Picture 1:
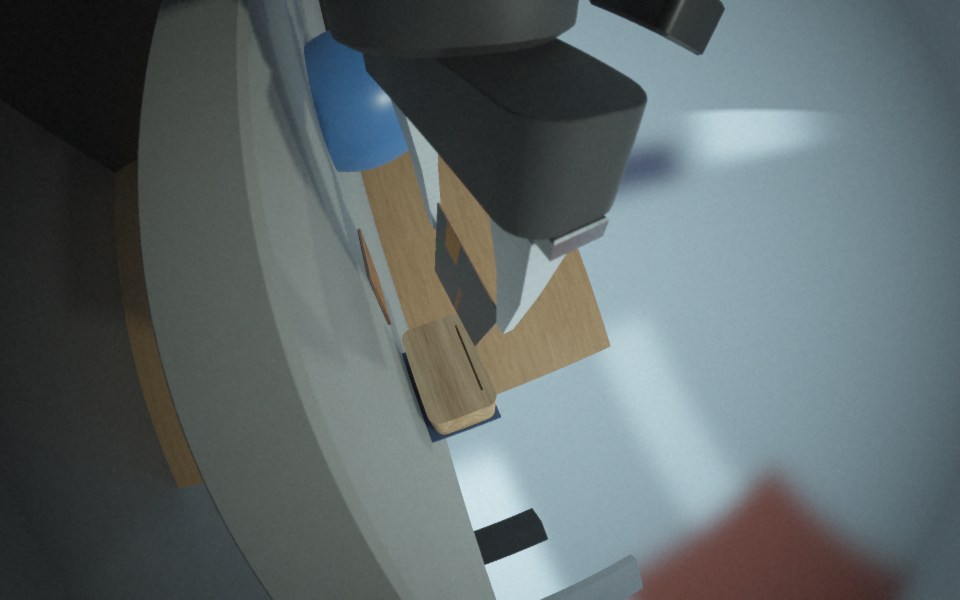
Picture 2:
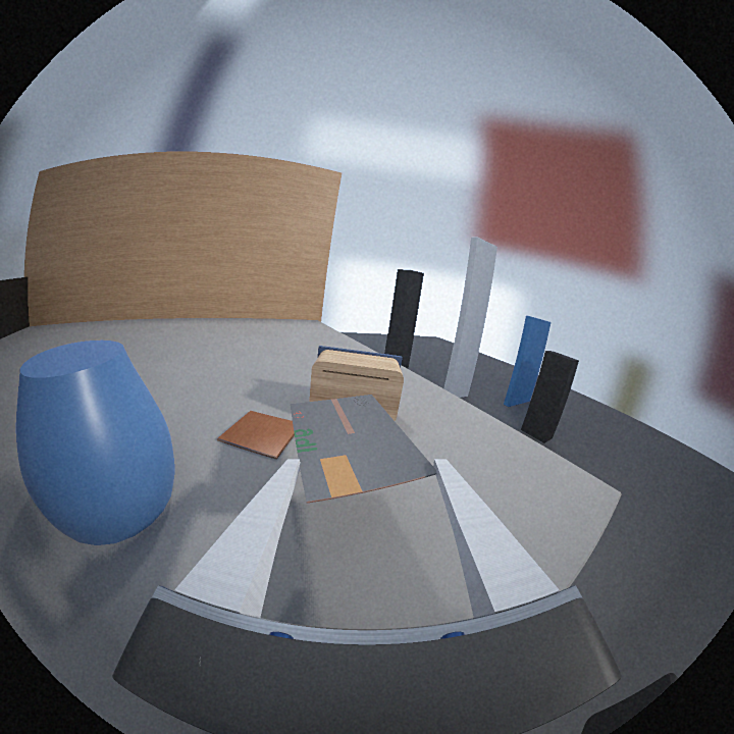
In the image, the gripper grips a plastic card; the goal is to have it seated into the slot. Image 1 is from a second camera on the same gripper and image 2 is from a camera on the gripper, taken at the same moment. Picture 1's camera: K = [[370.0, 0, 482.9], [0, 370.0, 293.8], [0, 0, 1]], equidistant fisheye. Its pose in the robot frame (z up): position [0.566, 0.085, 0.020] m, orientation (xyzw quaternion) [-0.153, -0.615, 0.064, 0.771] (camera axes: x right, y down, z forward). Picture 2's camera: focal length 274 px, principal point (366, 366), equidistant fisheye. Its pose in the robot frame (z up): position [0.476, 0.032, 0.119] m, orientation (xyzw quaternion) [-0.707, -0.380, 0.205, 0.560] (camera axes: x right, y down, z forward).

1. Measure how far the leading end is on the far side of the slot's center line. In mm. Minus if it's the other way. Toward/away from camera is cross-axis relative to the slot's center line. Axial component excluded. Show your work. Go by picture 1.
Picture 1: leading end at (454, 307), slot at (468, 356)
Picture 2: leading end at (331, 399), slot at (355, 375)
Let g be the gap along the axis, d the offset away from picture 1's camera, and s the offset to the right in picture 1
s ≈ -5.0 mm
In picture 1 it looks 30.5 mm out along the axis: 0.38 g + 0.92 d + 0.02 s = 30.5
In picture 2 it looks 17.6 mm out along the axis: 0.32 g - 0.24 d - 0.92 s = 17.6
Solving: g = 50.1 mm, d = 12.6 mm
So: 12.6

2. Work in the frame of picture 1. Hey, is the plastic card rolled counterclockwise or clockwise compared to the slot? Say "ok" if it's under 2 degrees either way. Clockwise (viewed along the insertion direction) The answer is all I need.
counterclockwise

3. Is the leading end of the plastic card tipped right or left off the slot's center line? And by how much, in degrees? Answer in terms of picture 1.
6 degrees left

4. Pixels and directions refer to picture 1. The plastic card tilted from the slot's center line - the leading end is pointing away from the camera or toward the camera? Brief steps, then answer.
Leading end at (454, 307)
50 mm back along its center line: (461, 283)
If it were straight, that would be at (448, 257)
The difference has a component of 24.2 px toward the camera
At about 1.65 px/mm, that's 24.2 / 1.65 = 14.7 mm
Its back end leans asin(14.7 / 50) = 17° that way, so its leading end points away from the camera
So: away

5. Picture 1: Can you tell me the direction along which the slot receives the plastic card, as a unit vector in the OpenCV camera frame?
[0.00, 0.53, 0.85]

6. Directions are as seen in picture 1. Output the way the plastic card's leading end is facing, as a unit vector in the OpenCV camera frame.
[-0.13, 0.27, 0.95]

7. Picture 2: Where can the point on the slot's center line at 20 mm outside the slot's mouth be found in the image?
(354, 383)

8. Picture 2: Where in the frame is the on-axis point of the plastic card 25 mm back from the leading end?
(340, 417)

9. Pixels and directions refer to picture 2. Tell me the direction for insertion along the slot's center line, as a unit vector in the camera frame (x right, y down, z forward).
[0.00, -0.29, 0.96]

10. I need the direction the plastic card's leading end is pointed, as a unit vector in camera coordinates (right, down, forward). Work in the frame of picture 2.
[-0.31, -0.29, 0.90]

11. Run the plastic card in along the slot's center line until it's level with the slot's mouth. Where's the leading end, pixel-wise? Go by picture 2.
(339, 375)

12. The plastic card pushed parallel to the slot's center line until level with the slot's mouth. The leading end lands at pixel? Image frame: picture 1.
(459, 341)
